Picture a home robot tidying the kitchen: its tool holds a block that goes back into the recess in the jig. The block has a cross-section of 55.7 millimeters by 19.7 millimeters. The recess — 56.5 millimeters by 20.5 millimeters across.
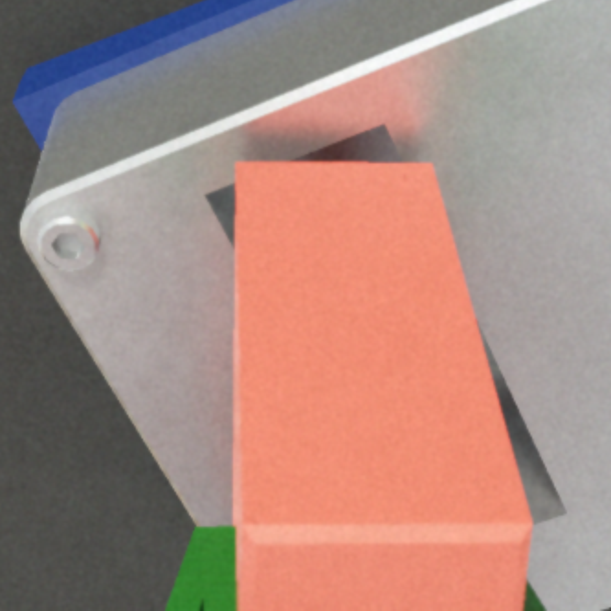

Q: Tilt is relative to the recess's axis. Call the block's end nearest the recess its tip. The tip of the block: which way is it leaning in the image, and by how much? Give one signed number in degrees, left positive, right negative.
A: 2°
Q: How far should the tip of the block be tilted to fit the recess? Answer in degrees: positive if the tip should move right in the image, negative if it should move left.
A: +2°
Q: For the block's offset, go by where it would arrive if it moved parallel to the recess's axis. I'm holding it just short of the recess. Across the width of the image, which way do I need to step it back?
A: To the right.
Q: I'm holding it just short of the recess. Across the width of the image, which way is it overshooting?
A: To the left.
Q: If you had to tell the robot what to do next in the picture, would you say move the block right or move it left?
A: I'd say move it right.
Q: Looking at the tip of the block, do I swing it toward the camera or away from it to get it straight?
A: Toward
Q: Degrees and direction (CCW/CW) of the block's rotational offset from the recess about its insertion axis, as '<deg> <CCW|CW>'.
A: 26 CW
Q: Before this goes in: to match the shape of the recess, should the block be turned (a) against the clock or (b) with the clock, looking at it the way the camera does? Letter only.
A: a
